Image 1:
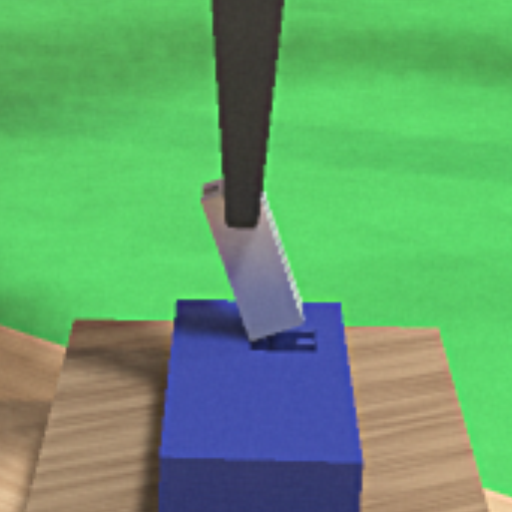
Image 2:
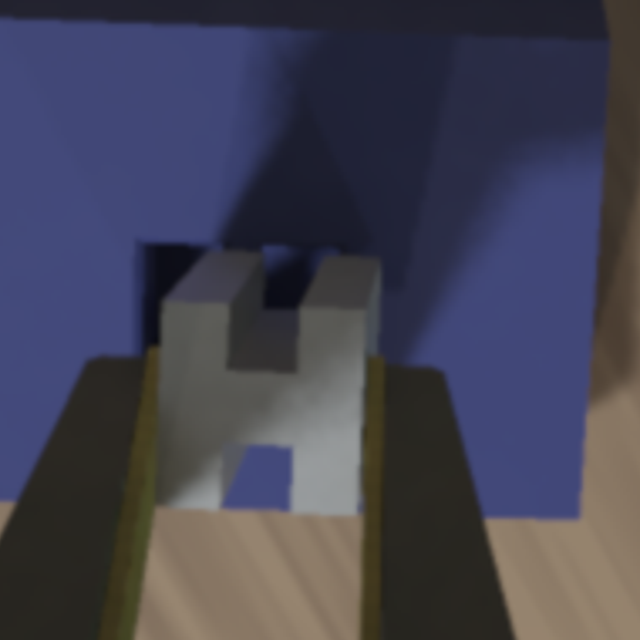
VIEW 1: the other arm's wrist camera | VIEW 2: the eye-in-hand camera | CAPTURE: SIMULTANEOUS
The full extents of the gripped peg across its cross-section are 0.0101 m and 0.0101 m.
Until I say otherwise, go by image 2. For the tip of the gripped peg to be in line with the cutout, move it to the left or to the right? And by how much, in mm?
3.1 mm left
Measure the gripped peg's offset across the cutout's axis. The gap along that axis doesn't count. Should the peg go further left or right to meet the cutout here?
left
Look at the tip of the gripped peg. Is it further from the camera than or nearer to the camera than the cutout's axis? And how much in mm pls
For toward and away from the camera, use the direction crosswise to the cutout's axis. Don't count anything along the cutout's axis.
1.2 mm nearer
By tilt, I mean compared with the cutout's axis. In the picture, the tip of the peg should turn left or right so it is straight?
left
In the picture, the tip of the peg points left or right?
right
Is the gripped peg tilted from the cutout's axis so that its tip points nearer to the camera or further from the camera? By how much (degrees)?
20 deg further
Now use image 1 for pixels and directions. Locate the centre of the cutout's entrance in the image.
(281, 339)
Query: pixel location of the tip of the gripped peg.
(276, 322)
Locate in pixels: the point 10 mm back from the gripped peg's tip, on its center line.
(259, 272)
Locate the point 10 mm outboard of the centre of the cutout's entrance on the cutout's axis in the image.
(284, 286)
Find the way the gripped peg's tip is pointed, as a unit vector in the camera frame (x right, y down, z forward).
[0.34, 0.85, 0.41]
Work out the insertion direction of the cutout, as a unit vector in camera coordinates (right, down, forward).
[-0.01, 0.91, 0.42]
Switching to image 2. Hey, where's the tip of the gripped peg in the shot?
(291, 340)
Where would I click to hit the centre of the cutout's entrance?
(238, 337)
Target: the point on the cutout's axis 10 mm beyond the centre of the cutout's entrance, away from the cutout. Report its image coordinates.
(228, 420)
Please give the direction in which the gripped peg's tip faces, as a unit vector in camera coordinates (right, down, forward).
[0.01, 0.06, 1.00]
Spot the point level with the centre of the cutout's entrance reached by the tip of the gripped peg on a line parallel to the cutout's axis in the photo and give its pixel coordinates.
(292, 324)
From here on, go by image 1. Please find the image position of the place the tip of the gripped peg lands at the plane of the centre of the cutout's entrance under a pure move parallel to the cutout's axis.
(276, 333)
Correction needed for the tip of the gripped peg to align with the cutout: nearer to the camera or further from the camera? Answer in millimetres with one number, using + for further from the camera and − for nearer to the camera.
-3.2
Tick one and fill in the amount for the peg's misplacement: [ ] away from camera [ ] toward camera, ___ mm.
Away from camera, 3.2 mm
